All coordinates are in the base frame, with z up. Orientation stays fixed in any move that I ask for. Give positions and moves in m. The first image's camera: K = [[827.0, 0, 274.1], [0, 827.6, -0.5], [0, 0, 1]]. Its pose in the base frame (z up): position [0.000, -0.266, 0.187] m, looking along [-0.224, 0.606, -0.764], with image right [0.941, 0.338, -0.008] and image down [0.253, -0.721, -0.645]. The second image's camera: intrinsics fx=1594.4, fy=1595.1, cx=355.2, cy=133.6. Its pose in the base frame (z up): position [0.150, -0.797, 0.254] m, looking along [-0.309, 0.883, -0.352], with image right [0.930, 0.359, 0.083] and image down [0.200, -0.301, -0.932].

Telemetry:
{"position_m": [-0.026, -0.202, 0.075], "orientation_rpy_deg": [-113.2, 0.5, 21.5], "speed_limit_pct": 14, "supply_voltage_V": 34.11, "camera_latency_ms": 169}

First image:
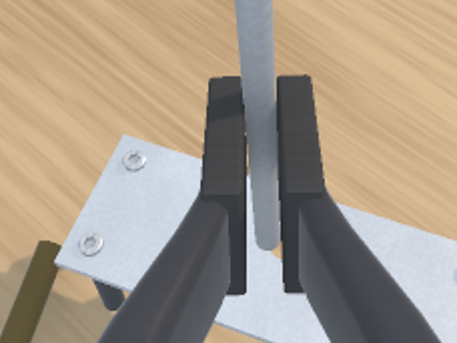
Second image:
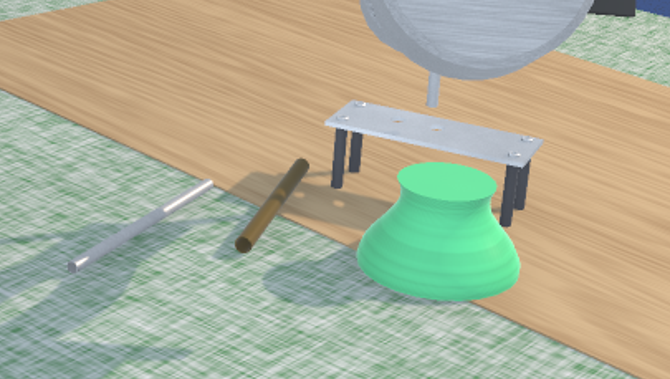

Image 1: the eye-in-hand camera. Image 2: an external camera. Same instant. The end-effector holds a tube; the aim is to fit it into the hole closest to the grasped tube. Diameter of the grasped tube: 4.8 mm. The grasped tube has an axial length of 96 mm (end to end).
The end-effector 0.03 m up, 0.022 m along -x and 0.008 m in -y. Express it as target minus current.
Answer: [-0.022, -0.008, 0.030]
